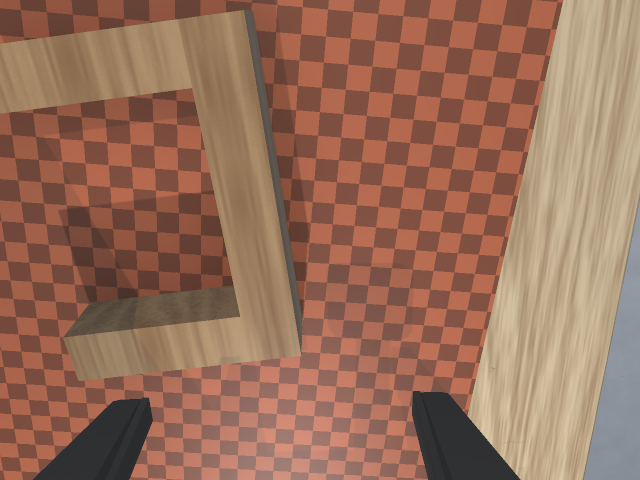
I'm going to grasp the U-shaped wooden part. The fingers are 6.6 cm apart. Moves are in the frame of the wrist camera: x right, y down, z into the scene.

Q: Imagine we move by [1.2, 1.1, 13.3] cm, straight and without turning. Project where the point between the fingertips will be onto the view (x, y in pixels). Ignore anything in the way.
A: [325, 346]

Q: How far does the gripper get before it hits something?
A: About 12.3 cm

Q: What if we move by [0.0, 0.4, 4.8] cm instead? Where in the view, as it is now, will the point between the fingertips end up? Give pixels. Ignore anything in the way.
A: [291, 372]

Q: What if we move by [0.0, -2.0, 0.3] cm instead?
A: [282, 322]

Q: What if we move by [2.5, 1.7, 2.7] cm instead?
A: [371, 433]

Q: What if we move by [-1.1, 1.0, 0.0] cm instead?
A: [239, 443]

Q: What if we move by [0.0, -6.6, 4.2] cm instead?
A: [290, 166]

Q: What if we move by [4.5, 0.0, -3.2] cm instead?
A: [503, 456]

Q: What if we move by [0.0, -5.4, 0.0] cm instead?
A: [281, 193]
